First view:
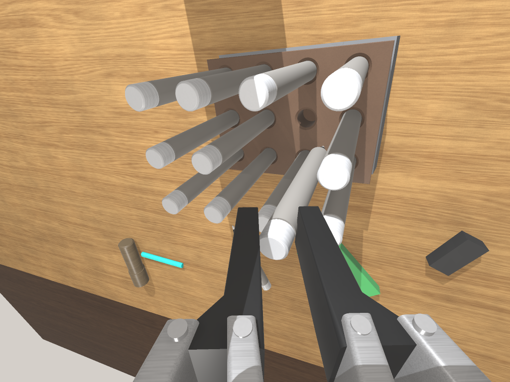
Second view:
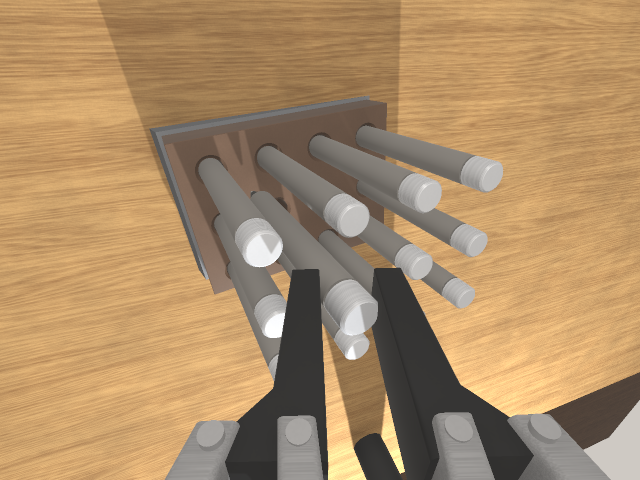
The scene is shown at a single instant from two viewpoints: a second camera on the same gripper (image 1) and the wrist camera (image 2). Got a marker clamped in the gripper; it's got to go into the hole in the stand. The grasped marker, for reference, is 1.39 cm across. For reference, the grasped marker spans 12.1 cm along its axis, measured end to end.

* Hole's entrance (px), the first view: (305, 118)
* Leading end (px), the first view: (323, 146)
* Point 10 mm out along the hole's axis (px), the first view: (302, 122)
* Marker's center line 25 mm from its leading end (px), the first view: (317, 158)
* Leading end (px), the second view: (251, 191)
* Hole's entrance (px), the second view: (277, 210)
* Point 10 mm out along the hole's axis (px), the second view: (283, 215)
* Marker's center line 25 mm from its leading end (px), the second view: (264, 206)
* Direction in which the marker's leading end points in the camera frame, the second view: [-0.43, -0.45, 0.78]
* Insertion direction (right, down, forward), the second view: [-0.43, -0.45, 0.78]
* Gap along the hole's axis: 7.9 mm
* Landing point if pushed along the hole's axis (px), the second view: (248, 187)
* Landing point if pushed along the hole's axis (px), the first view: (324, 143)

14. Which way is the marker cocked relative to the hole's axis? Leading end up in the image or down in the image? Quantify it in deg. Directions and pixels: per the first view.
0.0°

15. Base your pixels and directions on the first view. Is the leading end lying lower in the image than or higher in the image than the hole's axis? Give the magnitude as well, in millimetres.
18.3 mm lower

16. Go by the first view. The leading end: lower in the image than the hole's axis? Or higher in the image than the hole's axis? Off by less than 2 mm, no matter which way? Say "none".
Lower

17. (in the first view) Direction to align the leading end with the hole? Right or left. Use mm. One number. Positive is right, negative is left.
-18.1

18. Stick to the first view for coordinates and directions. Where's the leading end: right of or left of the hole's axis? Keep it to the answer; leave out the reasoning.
Right

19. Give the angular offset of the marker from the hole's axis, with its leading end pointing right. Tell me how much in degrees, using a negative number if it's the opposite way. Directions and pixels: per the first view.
0.0

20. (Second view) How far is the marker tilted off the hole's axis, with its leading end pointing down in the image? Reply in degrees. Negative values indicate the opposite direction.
0.0

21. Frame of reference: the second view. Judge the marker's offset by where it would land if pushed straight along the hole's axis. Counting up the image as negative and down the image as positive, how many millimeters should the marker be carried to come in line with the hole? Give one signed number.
+18.3 mm

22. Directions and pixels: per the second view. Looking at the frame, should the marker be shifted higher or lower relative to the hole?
Lower

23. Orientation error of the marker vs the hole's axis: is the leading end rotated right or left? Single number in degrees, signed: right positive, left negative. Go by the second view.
0.0
